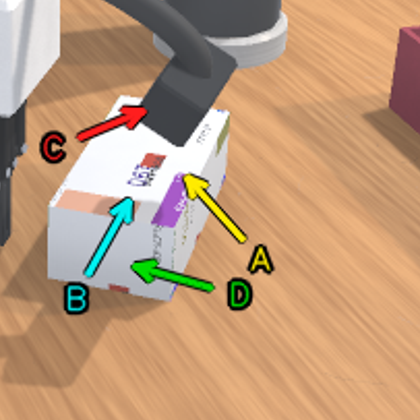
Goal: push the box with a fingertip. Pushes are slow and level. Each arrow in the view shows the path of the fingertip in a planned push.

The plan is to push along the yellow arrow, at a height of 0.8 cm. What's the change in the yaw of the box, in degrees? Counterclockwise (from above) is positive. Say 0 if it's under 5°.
21
